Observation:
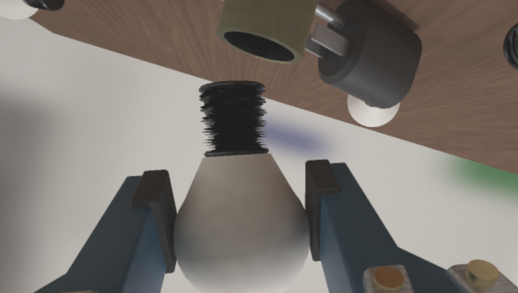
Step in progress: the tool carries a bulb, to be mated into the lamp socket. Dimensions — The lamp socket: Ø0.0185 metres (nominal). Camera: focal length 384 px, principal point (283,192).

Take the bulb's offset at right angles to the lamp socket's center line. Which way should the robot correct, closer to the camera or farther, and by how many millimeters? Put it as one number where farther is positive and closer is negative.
+1.9 mm
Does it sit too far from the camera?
No.
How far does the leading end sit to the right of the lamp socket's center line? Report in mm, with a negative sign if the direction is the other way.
-4.0
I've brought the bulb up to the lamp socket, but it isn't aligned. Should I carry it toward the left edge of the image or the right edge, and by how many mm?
The right edge, 4.0 mm
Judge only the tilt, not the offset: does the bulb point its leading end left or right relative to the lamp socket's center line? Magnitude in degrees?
left, 19°
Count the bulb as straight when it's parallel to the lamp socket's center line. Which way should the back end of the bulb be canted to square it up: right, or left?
It should be canted left.
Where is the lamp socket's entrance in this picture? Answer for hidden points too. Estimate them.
(259,47)
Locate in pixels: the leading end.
(232,86)
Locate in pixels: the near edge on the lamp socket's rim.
(263,37)
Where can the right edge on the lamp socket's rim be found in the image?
(293,58)
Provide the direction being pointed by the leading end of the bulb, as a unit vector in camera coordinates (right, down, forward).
[-0.06, -0.99, -0.10]
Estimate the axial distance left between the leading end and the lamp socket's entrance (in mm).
11.6 mm
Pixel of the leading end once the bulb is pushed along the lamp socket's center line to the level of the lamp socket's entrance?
(244,40)
